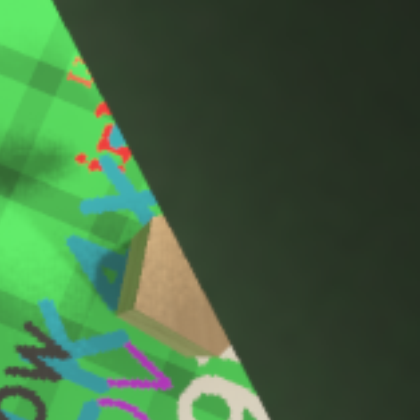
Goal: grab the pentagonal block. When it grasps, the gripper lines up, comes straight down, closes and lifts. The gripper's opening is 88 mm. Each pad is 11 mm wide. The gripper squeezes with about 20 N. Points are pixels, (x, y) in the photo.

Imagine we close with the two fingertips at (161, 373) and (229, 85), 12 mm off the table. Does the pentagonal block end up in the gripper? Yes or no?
Yes
